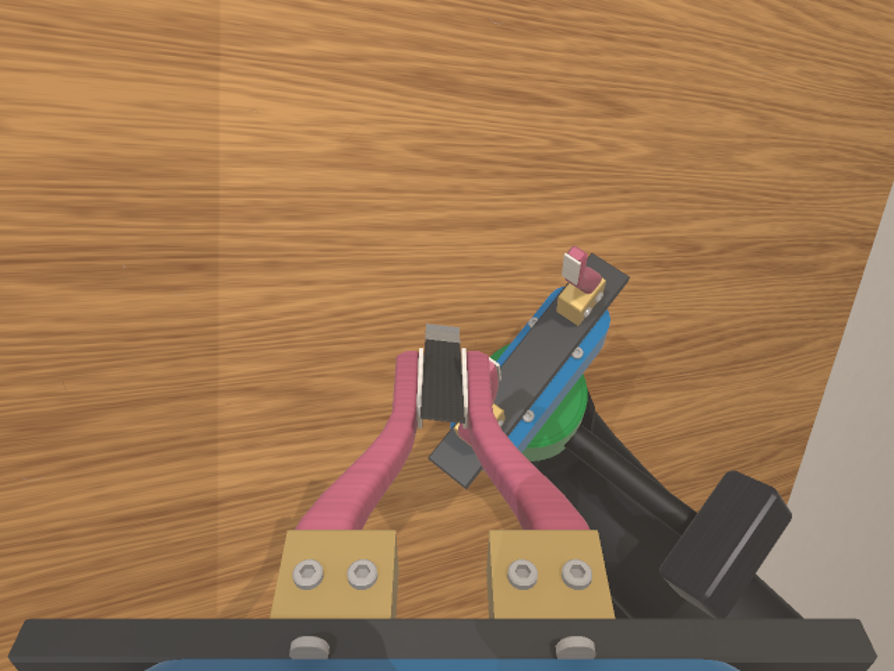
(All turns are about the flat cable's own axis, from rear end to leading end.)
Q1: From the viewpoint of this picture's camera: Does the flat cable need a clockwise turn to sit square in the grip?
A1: No
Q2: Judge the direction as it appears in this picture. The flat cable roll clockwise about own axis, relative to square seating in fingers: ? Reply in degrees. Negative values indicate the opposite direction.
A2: 7.0
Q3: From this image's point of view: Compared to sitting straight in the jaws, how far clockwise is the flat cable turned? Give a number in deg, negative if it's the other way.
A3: 7.0
